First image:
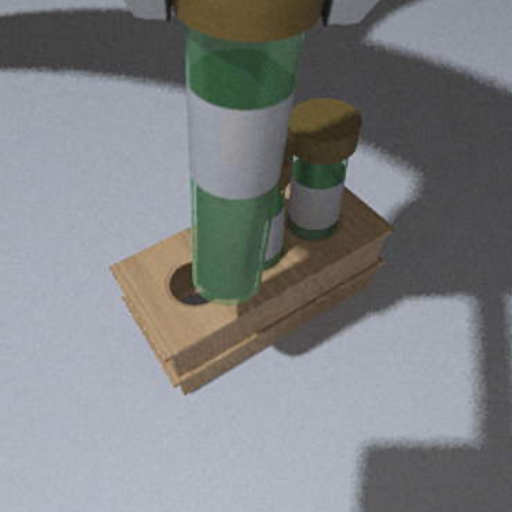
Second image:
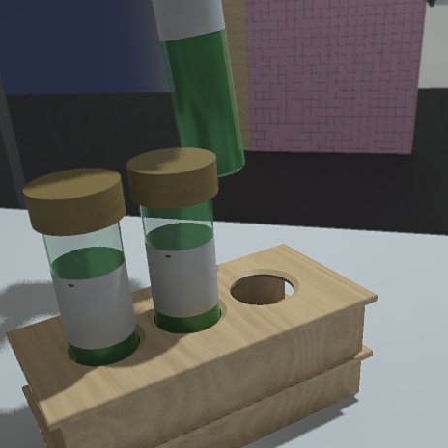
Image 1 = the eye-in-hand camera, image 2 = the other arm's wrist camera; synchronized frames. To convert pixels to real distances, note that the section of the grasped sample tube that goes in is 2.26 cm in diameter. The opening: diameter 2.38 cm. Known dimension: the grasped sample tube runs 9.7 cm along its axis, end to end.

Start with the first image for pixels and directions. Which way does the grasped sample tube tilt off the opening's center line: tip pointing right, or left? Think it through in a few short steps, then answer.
Tip at (227, 278)
50 mm back along its center line: (235, 160)
If it were straight, that would be at (214, 157)
The difference has a component of 20.3 px right
At about 4.08 px/mm, that's 20.3 / 4.08 = 5.0 mm
Its upper end leans asin(5.0 / 50) = 6° that way, so its tip points left
Final answer: Left
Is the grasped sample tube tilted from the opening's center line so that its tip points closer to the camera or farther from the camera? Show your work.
If it were straight, the grasped sample tube would be seen about 36° from end-on
It's seen about 35° from end-on
Its upper end leans 36 - 35 = 1° closer to the camera, so its tip points farther from the camera
Final answer: Farther
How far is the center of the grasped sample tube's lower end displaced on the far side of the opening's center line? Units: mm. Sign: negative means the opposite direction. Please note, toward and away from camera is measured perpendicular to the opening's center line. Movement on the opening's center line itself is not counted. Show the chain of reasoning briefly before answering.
The first image: tip at (227, 278), opening at (196, 280)
The second image: tip at (216, 170), opening at (261, 285)
Let g be the gap along the axis, d the offset away from the first image's camera, and s the offset to the right in the first image
s ≈ 11.3 mm
In the first image it looks -1.2 mm out along the axis: 0.6 g + 0.8 d - 0.04 s = -1.2
In the second image it looks 44.8 mm out along the axis: 0.87 g - 0.48 d - 0.08 s = 44.8
Solving: g = 36.8 mm, d = -28.5 mm
Final answer: -28.5
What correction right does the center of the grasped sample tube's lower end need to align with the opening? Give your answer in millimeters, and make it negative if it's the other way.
-11.3
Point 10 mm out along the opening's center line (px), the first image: (193, 266)
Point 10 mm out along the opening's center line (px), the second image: (260, 261)
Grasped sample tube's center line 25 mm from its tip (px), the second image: (204, 103)
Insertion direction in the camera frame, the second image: [0.08, 0.87, 0.48]
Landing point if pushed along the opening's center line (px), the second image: (221, 256)
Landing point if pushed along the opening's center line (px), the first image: (232, 333)
